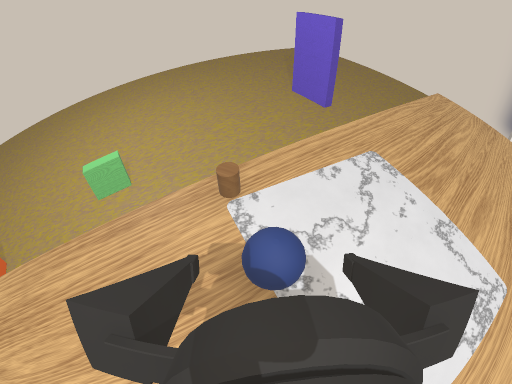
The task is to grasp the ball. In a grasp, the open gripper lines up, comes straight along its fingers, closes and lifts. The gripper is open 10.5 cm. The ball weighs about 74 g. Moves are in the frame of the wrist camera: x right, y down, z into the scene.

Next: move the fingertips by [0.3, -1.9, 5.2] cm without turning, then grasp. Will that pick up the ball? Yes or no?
No
